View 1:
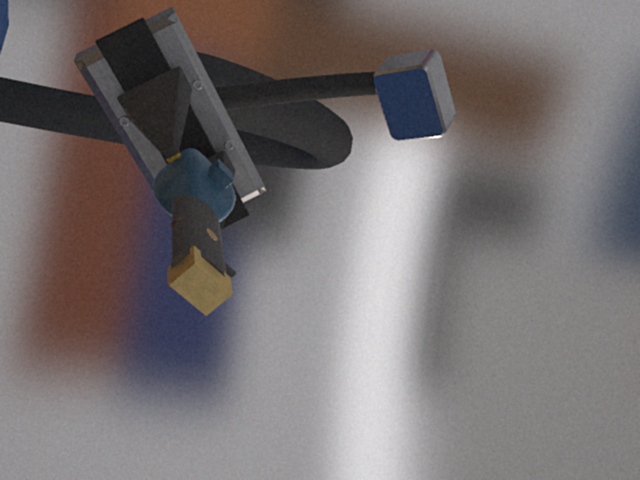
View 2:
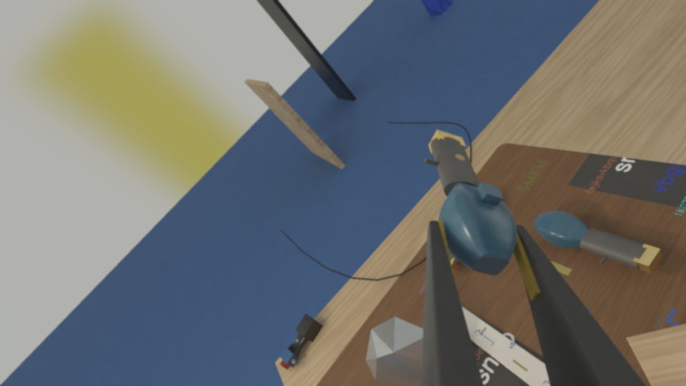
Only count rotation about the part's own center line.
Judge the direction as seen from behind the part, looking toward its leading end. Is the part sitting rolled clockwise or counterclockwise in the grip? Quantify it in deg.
Clockwise, 16 degrees

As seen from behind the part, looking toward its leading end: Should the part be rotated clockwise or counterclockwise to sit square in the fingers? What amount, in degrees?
Counterclockwise, 16 degrees

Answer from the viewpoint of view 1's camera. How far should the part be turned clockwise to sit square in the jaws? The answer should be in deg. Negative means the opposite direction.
16
